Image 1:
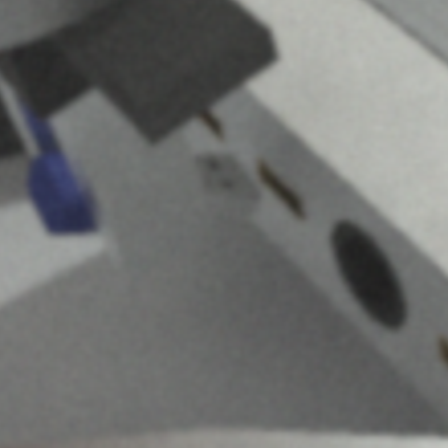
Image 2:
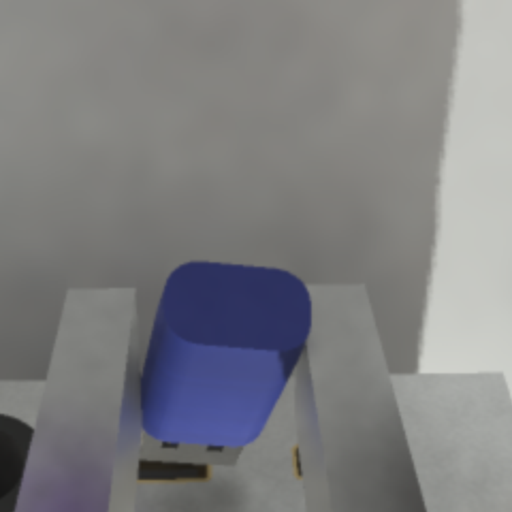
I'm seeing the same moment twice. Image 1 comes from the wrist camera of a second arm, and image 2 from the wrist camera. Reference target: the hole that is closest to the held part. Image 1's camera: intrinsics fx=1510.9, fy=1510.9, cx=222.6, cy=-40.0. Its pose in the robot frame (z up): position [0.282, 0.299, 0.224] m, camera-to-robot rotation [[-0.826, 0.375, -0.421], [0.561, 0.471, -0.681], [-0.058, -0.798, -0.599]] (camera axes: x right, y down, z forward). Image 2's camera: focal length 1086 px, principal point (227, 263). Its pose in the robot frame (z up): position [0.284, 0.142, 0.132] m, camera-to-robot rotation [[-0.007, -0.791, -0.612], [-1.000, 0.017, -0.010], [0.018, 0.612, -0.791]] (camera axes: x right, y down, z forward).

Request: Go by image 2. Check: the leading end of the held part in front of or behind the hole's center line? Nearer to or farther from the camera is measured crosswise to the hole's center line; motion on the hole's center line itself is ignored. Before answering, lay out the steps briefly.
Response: Image 2: leading end at (186, 446), hole at (158, 464)
Image 1: leading end at (245, 183), hole at (280, 189)
Let g be the gap along the axis, d the offset away from image 2's camera, and s the offset to the right in image 2
s ≈ 3.6 mm
In image 2 it looks 1.9 mm out along the axis: 0.67 g + 0.74 d - 0.01 s = 1.9
In image 1 it looks 4.8 mm out along the axis: 0.92 g + 0.29 d + 0.27 s = 4.8
Solving: g = 4.7 mm, d = -1.6 mm
Answer: In front

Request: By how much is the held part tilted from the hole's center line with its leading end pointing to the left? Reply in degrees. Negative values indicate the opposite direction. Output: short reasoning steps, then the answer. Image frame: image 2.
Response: Leading end at (186, 446)
30 mm back along its center line: (227, 336)
If it were straight, that would be at (178, 249)
The difference has a component of 41.2 px to the right
At about 9.84 px/mm, that's 41.2 / 9.84 = 4.2 mm
Its tail end leans asin(4.2 / 30) = 8° that way, so its leading end points to the left
Answer: 8

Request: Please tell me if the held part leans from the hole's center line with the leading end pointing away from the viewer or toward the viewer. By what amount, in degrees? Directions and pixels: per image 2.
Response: Away, 22°

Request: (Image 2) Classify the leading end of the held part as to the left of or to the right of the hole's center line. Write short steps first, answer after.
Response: Leading end at (186, 446), hole at (158, 464)
Gap along the axis ≈ 4.6 mm
Pushed straight in, it lands at (187, 471)
Its miss has a component of 29.0 px to the right
Scale that way ≈ 8.03 px/mm
Offset = 29.0 / 8.03 = 3.6 mm
Answer: Right
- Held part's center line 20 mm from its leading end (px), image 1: (138, 189)
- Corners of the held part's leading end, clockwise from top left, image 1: (233, 151), (264, 195), (257, 216), (226, 172)
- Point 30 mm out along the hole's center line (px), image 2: (145, 276)
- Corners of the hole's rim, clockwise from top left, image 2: (109, 450), (208, 448), (208, 479), (106, 481)
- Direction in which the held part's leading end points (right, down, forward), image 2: [-0.16, 0.50, 0.85]
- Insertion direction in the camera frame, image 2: [0.01, 0.79, 0.61]
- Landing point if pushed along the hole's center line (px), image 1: (267, 171)

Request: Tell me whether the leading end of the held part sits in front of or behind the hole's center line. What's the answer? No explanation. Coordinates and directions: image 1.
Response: Behind

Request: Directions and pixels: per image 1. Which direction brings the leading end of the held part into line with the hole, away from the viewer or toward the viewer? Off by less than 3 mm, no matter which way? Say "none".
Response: none
